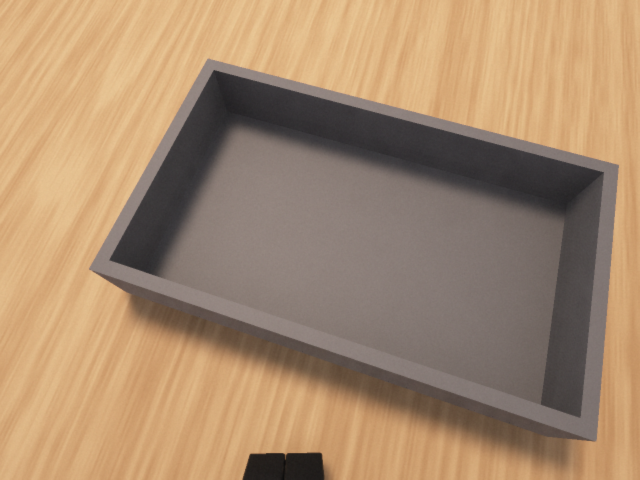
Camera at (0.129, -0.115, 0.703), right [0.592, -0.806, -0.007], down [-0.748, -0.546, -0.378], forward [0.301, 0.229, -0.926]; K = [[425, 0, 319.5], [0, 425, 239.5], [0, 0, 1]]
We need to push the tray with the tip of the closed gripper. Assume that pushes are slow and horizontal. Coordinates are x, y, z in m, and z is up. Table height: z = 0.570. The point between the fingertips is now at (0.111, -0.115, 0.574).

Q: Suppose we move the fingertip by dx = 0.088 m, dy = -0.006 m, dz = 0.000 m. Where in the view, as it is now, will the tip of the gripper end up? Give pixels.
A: (467, 238)

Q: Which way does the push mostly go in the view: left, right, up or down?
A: up

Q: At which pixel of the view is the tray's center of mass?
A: (361, 236)

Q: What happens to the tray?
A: It slides, and turns counterclockwise by about 40° (seen from above).
